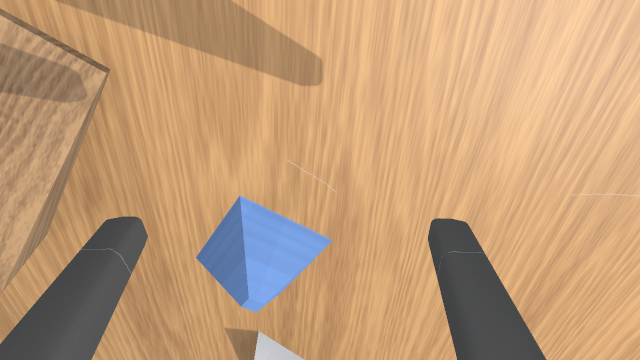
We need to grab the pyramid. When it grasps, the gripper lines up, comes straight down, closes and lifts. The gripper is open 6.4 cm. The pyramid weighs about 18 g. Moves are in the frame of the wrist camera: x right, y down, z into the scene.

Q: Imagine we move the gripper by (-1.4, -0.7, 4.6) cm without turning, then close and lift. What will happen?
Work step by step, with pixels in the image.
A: Open fingertips: (160, 190) and (349, 191)
Their height above the table: 1.3 cm
Way in: clear.
Between the pads: nothing. They close 2.0 cm to the side of it.
Answer: The fingers miss it, and close on air.

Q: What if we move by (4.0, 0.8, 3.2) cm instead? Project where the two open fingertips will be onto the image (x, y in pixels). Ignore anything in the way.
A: (320, 241) and (531, 243)

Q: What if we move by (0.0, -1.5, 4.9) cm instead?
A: (206, 167) and (390, 167)

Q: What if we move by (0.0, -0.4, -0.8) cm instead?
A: (129, 214) and (439, 216)
